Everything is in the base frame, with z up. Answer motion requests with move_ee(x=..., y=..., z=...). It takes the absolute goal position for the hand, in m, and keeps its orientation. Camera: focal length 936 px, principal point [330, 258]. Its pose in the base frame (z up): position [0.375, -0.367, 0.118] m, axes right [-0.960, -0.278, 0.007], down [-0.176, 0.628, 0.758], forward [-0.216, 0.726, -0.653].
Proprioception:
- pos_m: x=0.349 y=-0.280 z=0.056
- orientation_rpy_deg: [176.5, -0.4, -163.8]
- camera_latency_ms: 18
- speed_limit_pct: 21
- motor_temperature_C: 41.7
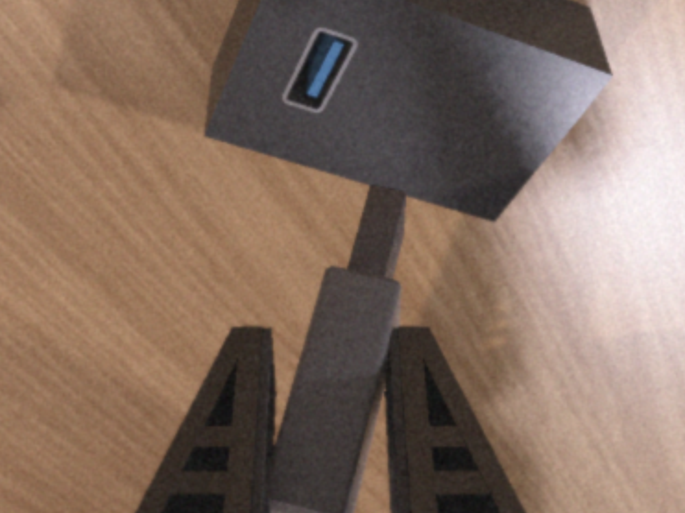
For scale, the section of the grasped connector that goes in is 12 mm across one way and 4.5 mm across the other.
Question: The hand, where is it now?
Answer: x=0.349 y=-0.280 z=0.056
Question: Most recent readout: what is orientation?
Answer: [176.5, -0.4, -163.8]
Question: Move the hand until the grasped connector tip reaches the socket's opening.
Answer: move_ee(x=0.358, y=-0.282, z=0.034)
